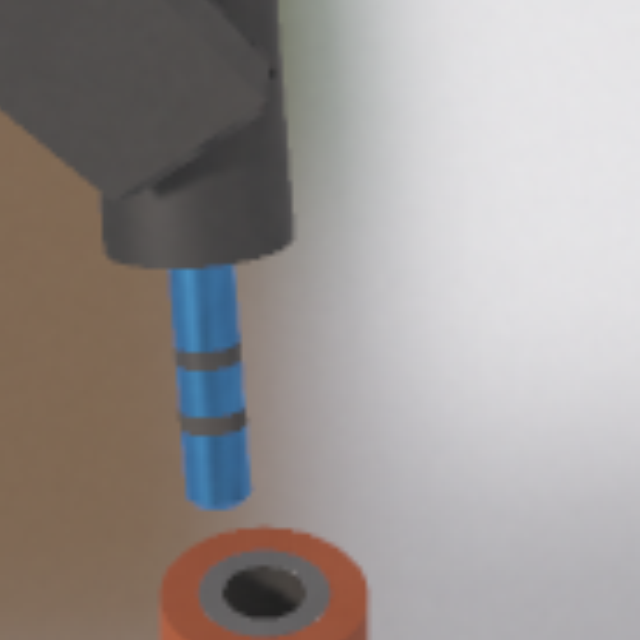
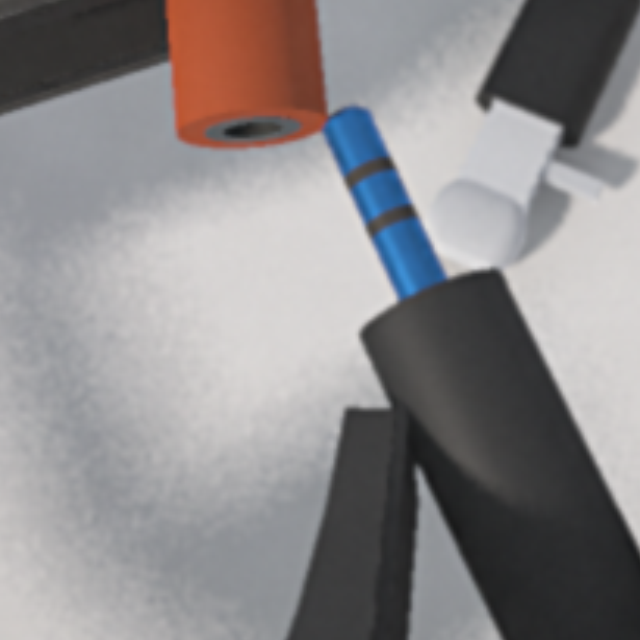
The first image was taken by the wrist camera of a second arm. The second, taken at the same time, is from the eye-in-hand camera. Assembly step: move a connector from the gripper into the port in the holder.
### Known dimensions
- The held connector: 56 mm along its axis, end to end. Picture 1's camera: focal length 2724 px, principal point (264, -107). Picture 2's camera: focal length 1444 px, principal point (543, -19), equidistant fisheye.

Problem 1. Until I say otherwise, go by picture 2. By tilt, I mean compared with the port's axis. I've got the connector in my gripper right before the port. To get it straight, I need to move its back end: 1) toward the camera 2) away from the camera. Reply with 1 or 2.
2
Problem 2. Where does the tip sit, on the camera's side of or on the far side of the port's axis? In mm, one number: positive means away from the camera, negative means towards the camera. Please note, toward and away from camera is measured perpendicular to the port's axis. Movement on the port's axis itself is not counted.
-4
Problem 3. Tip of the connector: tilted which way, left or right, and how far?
17° to the left
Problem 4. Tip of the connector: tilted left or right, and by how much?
Left by 17°
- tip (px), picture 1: (219, 502)
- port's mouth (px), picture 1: (264, 593)
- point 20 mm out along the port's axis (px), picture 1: (264, 256)
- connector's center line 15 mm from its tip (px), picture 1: (198, 225)
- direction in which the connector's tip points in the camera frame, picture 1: [0.07, 0.99, 0.12]
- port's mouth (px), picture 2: (252, 129)
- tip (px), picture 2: (343, 114)
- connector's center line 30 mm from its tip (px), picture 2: (541, 535)
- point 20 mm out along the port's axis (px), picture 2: (284, 424)
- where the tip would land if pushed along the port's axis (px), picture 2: (342, 107)
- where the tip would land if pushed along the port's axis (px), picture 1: (219, 510)
